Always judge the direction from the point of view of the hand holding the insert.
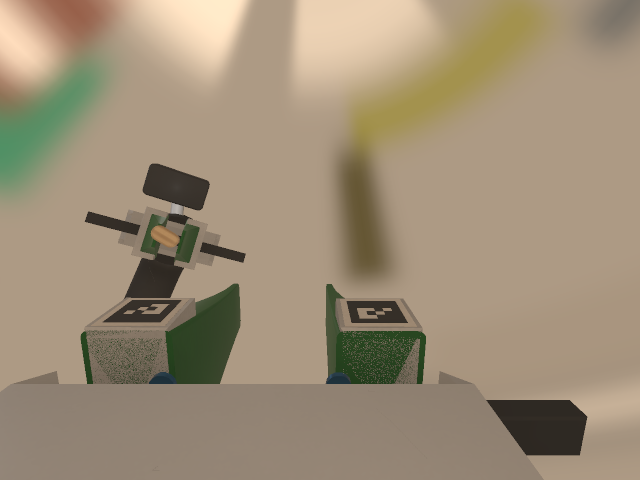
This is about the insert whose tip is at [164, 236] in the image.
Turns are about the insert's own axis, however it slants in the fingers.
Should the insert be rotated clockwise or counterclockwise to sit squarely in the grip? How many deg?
clockwise, 17°
